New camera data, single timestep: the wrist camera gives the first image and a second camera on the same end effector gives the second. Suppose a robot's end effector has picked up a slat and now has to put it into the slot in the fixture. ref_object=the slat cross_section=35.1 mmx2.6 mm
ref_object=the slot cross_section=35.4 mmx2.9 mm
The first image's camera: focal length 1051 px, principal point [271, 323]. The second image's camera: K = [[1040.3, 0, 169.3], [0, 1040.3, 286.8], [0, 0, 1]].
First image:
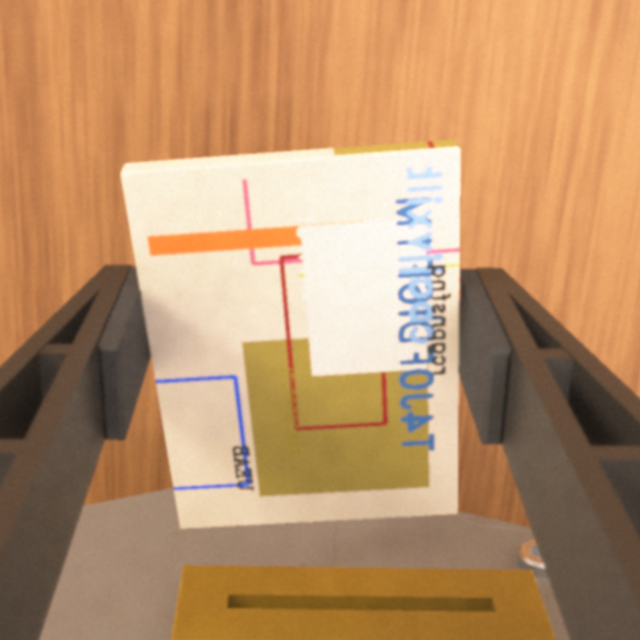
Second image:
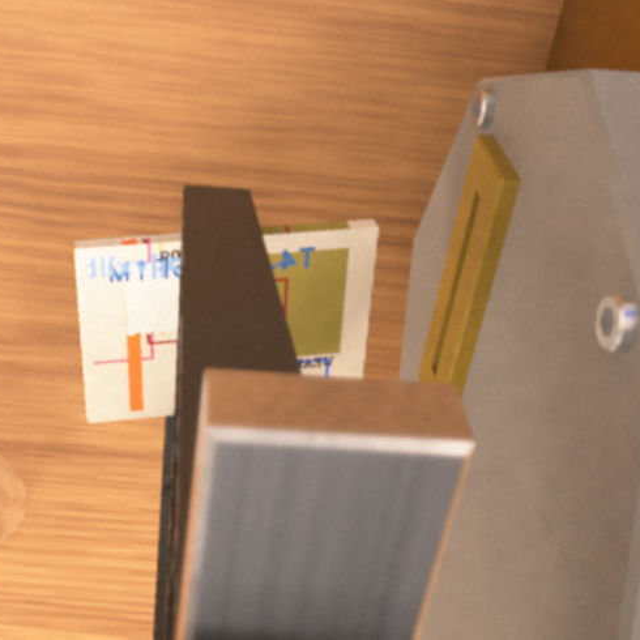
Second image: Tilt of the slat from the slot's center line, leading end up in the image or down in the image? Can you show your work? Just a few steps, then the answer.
Leading end at [367, 312]
30 mm back along its center line: [193, 327]
If it were straight, that would be at [192, 302]
The difference has a component of 24.7 px down in the image
At about 5.91 px/mm, that's 24.7 / 5.91 = 4.2 mm
Its tail end leans asin(4.2 / 30) = 8° that way, so its leading end points up in the image
Answer: up
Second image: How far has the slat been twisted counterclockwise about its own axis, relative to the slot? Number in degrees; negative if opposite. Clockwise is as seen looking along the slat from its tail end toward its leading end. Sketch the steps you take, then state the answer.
Across its leading end, its midline runs from [359, 393] to [377, 222]
Matched to the slot, that would run from [359, 393] to [377, 222]
So it's rolled about 0°
Answer: 0
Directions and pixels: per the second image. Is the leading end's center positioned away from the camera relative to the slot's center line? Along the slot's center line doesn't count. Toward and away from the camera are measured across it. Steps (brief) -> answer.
The second image: leading end at [367, 312], slot at [454, 288]
The first image: leading end at [317, 515], slot at [360, 602]
Let g be the gap along the axis, d the offset away from the second image's camera, and s the offset downward in the second image
s ≈ 5.1 mm
In the second image it looks 14.0 mm out along the axis: 0.96 g + 0.29 d = 14.0
In the first image it looks -5.9 mm across the axis (right is positive): -0.6 d - 0.8 s = -5.9
Solving: g = 13.7 mm, d = 3.0 mm
Answer: yes
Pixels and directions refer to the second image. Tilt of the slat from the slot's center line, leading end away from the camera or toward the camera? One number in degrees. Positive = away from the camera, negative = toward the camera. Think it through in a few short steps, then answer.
If it were straight, the slat would be seen about 78° from end-on
It's seen about 74° from end-on
Its tail end leans 78 - 74 = 4° toward the camera, so its leading end points away from the camera
Answer: 4
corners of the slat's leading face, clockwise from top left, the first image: [182, 515], [454, 501], [457, 514], [180, 529]
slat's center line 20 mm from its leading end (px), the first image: [307, 385]
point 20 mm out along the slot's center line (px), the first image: [365, 472]
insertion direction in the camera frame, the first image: [0.00, 0.92, 0.39]
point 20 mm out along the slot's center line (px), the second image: [336, 280]
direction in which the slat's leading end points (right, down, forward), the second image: [0.99, -0.08, 0.09]
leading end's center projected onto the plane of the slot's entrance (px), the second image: [447, 317]
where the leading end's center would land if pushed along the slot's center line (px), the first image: [316, 603]
